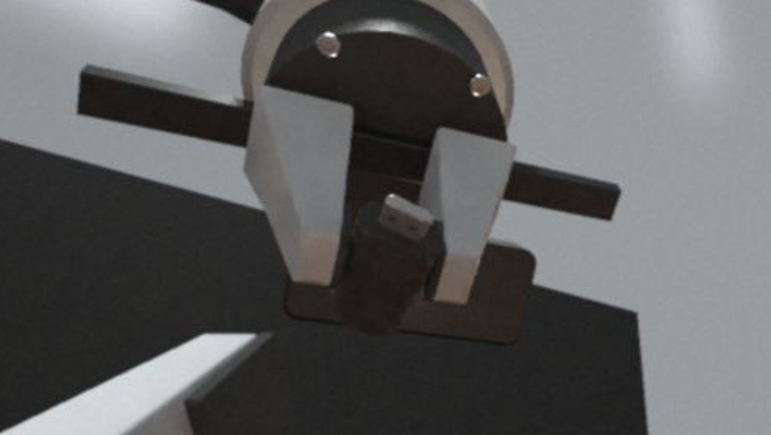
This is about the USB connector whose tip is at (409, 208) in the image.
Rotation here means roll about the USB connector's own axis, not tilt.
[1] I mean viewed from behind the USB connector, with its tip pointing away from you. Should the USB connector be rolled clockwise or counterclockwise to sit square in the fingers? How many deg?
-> 19° clockwise
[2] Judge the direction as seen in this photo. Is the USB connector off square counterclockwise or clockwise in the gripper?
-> Clockwise
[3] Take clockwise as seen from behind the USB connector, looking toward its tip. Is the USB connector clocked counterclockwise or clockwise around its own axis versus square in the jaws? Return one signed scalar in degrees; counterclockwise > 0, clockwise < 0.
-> 19
